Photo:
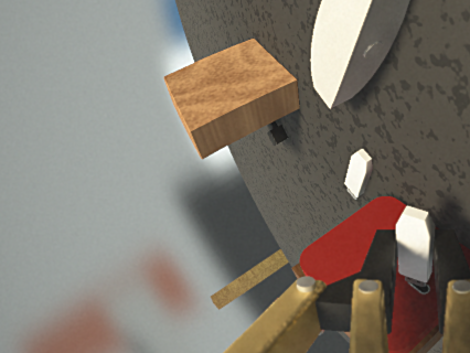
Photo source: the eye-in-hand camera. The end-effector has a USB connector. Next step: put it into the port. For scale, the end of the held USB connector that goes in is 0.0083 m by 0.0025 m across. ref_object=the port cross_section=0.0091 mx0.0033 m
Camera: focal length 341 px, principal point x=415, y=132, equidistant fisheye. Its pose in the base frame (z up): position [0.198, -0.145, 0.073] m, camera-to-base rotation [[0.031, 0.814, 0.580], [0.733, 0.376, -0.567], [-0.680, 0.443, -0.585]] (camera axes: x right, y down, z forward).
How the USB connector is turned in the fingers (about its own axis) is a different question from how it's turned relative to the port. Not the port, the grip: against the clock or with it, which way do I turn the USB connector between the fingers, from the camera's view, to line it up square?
against
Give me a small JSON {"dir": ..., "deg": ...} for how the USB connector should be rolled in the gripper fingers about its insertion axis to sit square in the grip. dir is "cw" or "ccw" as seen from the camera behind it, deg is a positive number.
{"dir": "ccw", "deg": 22}
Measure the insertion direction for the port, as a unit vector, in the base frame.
[1.00, -0.04, 0.00]
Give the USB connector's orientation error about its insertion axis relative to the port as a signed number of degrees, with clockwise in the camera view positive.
-21°
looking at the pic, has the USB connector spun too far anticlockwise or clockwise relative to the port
anticlockwise
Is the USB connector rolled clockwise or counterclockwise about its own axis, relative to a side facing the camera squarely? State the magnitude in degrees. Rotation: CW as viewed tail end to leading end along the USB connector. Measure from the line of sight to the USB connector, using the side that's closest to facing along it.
clockwise, 22 degrees
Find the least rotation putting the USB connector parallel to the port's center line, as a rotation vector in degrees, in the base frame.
[0, 0, 0]
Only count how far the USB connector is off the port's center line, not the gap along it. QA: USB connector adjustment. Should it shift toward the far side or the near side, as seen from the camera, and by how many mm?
Near side, 1 mm
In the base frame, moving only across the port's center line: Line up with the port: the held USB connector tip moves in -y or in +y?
+y
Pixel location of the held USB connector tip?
x=415, y=281
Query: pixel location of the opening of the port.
x=418, y=284
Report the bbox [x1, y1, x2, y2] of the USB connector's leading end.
[404, 276, 426, 287]
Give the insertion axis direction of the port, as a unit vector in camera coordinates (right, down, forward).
[0.00, 0.80, 0.60]
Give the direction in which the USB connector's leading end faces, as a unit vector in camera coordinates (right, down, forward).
[0.00, 0.80, 0.60]
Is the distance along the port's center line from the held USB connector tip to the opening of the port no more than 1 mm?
yes
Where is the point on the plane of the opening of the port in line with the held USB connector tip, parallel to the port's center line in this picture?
x=415, y=281
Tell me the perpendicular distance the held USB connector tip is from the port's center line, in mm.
1 mm
